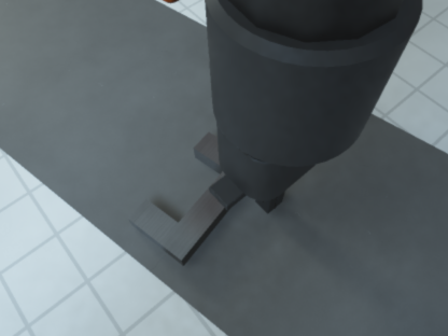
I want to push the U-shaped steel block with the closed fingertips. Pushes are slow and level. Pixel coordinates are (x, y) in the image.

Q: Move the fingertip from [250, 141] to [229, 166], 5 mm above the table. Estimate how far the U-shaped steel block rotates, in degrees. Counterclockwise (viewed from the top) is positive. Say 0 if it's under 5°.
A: 0
